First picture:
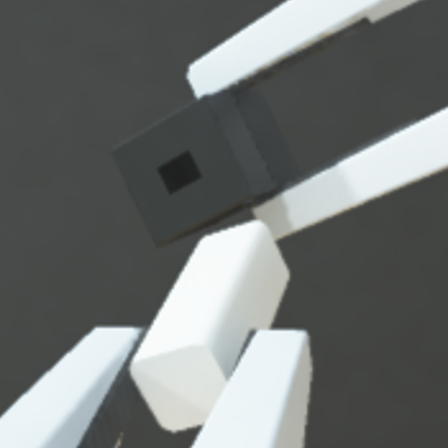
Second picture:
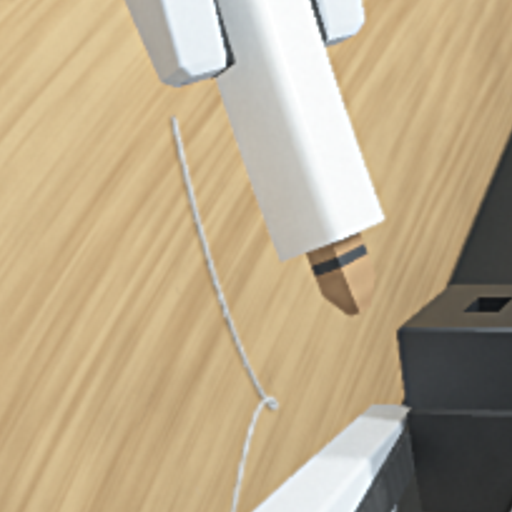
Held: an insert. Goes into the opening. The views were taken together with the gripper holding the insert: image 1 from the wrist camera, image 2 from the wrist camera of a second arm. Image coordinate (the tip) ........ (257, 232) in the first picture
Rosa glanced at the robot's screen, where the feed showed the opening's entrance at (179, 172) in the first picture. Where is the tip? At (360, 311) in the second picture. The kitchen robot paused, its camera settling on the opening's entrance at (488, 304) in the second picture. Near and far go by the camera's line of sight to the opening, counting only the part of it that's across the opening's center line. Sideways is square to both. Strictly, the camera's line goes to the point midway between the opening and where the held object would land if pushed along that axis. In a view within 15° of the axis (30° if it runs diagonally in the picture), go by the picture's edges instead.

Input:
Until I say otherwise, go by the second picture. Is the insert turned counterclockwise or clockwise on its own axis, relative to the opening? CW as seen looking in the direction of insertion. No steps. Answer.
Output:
clockwise
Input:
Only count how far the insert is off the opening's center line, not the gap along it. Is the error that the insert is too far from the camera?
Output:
No
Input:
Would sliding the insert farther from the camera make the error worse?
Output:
No
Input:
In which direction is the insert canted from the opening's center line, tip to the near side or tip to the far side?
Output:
near side
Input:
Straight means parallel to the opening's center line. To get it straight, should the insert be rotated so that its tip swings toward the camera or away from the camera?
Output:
Away from the camera
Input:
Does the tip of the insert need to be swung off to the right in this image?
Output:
No.
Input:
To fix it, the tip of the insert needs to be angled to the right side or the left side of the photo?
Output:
It needs to be angled to the left side.
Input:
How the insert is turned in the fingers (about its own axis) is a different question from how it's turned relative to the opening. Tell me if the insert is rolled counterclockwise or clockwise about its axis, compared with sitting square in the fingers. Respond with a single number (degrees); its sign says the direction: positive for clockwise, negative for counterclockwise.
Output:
-18
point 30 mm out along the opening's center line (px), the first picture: (84, 198)
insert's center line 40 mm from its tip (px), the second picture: (251, 3)
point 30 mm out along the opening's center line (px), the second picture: (473, 65)
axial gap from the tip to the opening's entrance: 1.5 mm
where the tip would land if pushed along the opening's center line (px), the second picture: (361, 323)
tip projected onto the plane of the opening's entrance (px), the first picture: (261, 231)
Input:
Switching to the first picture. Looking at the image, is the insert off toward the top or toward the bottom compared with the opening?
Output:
It's off toward the bottom of the image.
